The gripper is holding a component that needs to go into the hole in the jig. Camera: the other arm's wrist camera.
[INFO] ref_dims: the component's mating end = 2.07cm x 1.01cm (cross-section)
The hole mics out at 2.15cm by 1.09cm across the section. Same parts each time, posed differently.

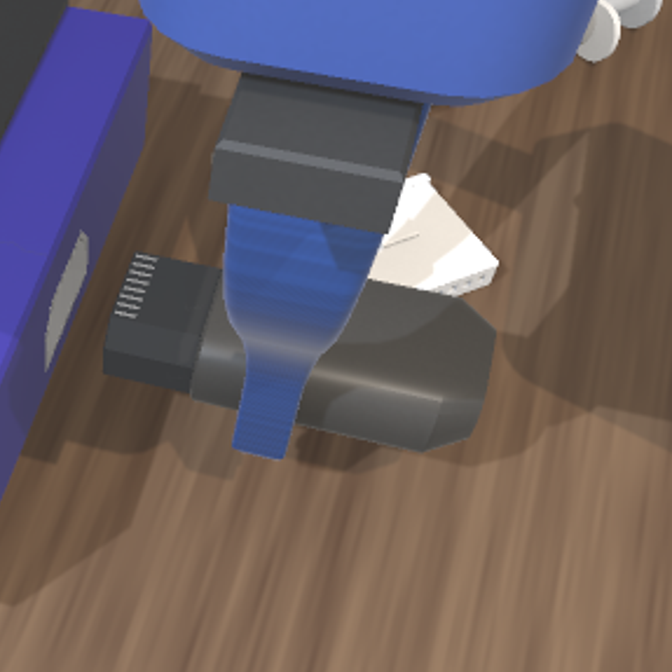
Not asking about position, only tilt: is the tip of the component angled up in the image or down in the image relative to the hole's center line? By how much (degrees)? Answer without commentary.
0 deg

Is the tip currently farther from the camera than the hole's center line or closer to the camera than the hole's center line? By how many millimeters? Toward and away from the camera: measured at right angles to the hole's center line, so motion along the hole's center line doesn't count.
0.0 mm

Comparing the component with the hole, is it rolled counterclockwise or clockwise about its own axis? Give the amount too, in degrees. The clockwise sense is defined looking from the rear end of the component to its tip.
0 deg
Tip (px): (120, 305)

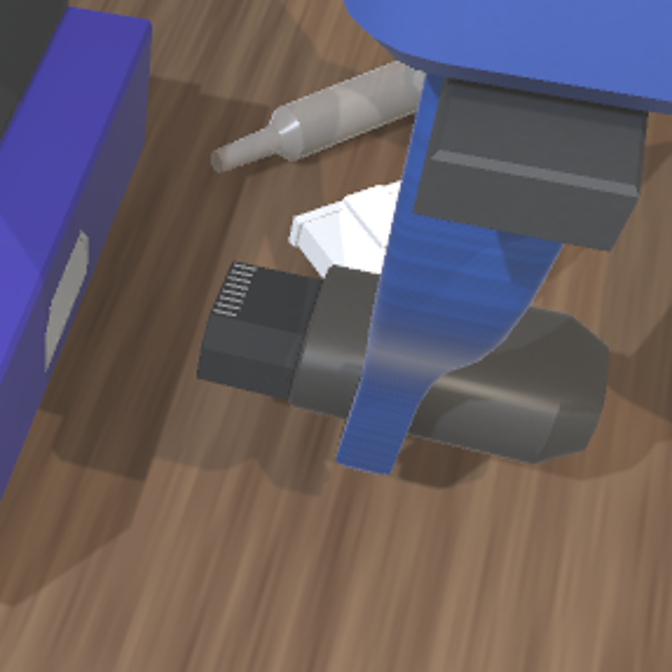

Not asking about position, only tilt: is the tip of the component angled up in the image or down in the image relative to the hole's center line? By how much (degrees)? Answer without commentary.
1 deg up

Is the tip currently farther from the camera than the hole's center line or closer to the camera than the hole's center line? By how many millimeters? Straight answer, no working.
0.8 mm closer

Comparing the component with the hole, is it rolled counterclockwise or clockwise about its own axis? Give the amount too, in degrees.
10 deg clockwise
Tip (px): (216, 313)

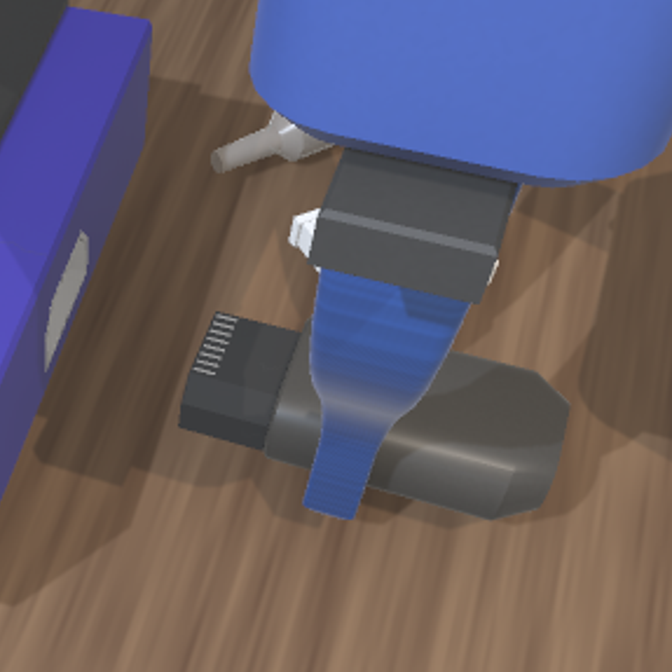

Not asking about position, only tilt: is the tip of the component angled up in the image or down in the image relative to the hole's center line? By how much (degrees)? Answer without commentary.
2 deg up

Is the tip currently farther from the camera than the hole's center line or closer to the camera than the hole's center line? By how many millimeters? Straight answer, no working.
7.6 mm farther

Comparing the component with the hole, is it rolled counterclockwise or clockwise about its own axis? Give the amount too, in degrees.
2 deg clockwise
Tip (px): (199, 362)

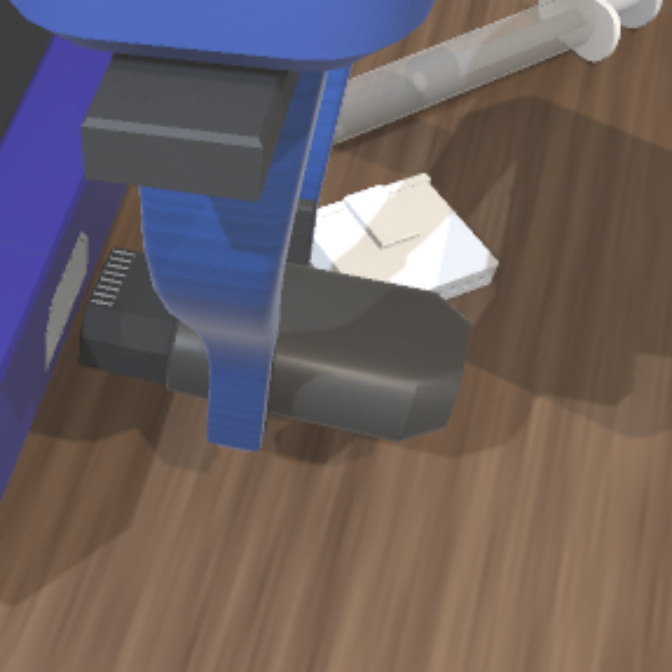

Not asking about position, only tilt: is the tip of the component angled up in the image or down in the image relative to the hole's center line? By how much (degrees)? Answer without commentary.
0 deg

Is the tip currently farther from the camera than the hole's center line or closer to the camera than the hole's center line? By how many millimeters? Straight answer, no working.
0.1 mm closer

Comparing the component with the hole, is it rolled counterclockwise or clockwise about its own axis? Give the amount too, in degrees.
6 deg clockwise
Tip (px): (98, 299)

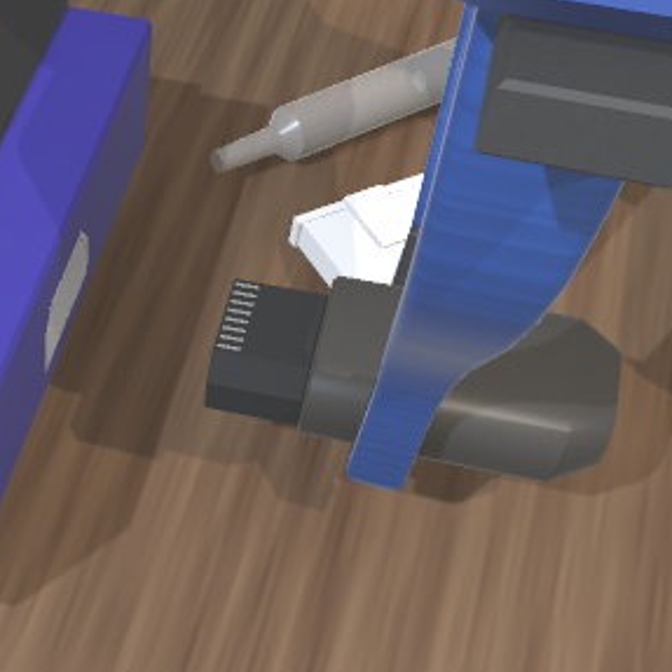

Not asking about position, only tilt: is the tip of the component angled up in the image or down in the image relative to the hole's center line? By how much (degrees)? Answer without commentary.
2 deg down

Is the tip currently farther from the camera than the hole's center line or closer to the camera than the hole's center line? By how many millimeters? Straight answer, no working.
3.1 mm closer

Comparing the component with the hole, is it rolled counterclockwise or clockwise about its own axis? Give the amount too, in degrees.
2 deg counterclockwise
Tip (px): (221, 335)

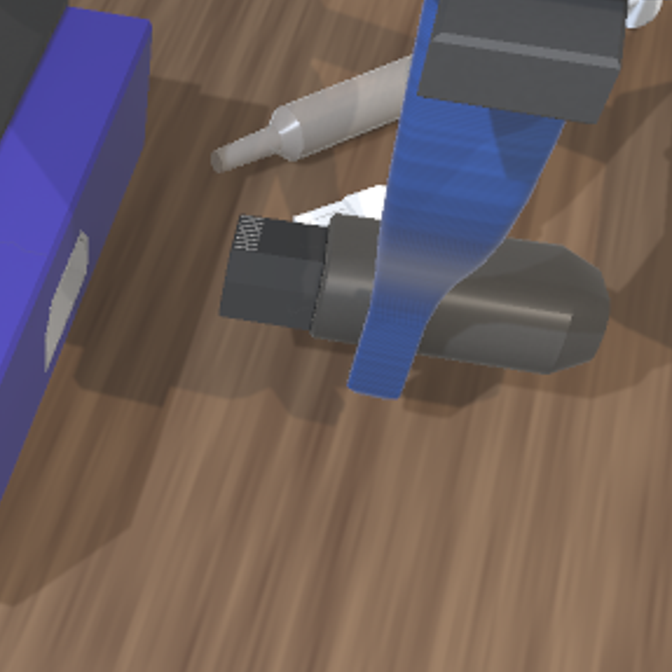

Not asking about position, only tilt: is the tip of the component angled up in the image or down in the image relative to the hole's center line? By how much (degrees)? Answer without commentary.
3 deg down

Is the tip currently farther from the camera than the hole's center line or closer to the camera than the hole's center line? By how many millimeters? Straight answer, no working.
8.9 mm farther

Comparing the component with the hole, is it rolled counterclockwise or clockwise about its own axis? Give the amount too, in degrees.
21 deg clockwise
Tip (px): (230, 260)

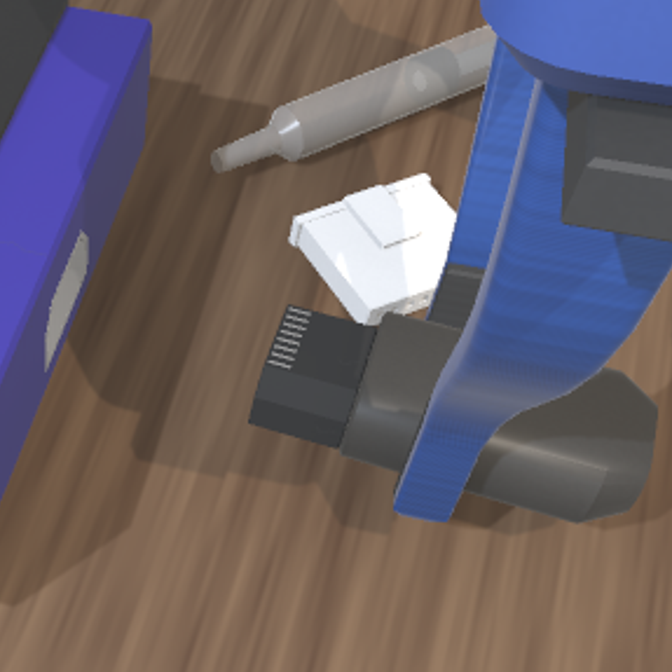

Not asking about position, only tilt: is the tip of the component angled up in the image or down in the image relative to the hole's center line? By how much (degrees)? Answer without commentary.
3 deg up

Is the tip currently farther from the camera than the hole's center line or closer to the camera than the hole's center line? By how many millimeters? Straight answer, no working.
3.1 mm farther

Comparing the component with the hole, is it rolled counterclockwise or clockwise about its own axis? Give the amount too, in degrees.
5 deg clockwise
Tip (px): (270, 357)
